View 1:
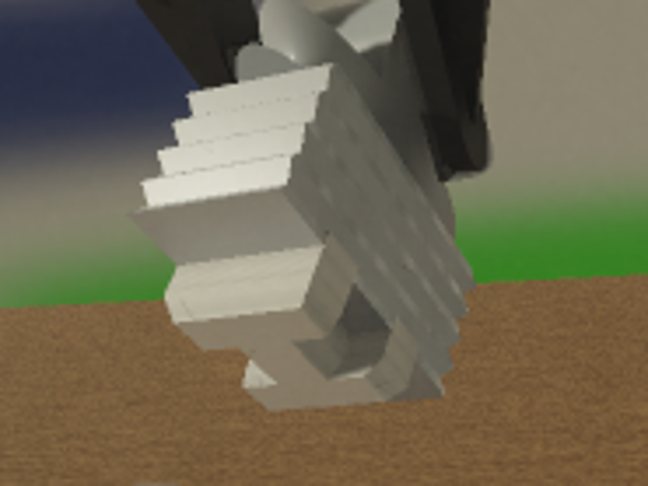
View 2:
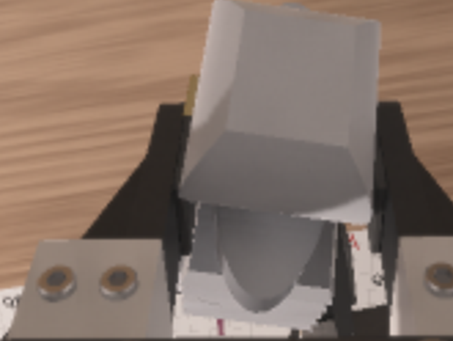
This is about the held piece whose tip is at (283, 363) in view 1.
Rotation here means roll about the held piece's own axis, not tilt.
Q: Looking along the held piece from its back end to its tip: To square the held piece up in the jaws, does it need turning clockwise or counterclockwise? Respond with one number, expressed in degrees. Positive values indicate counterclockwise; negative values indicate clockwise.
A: 7
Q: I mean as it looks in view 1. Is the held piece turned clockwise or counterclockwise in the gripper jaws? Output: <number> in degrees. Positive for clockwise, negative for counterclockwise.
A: -7
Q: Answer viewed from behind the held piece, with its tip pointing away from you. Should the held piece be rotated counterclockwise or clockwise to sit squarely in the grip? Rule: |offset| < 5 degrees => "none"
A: Counterclockwise
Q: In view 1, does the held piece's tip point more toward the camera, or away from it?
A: Toward
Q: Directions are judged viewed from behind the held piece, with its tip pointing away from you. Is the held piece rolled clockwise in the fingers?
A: Yes
